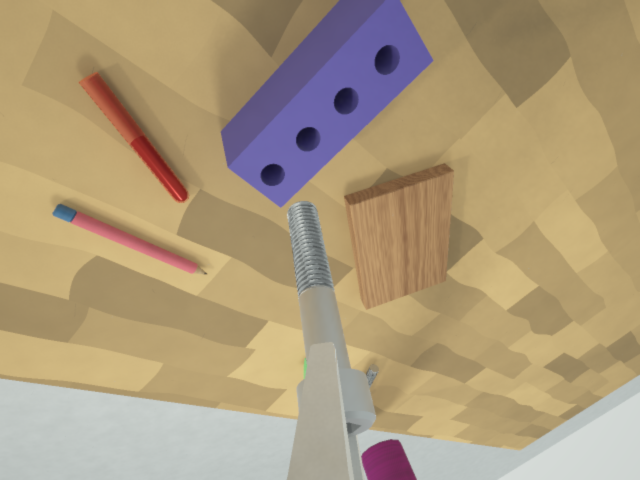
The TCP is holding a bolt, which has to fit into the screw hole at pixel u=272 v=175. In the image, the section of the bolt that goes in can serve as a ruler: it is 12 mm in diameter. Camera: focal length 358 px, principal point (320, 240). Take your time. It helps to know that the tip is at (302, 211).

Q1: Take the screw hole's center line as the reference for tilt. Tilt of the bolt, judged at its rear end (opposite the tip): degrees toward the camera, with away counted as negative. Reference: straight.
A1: -6°

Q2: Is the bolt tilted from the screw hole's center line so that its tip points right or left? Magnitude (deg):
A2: 10 deg right

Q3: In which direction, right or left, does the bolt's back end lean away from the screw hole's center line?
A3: left

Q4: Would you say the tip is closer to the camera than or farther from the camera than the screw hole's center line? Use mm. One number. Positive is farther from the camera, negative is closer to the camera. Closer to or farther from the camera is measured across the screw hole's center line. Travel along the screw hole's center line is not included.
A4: -11.8

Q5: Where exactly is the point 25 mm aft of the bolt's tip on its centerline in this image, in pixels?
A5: (310, 260)

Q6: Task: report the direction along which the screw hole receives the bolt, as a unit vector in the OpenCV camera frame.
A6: [-0.28, -0.59, 0.75]

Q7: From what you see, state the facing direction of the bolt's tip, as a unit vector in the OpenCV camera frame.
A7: [-0.15, -0.72, 0.67]

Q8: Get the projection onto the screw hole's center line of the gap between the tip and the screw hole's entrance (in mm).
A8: 57.0

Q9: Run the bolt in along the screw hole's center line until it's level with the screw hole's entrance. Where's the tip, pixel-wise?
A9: (274, 151)
